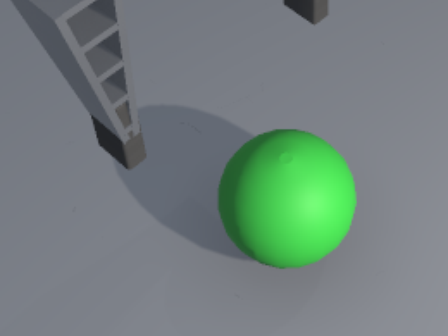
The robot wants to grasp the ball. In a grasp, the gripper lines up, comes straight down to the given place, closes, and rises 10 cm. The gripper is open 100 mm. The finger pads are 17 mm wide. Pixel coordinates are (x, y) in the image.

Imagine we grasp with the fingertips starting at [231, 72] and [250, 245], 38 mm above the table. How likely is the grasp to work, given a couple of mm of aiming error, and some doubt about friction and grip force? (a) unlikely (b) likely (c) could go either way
c
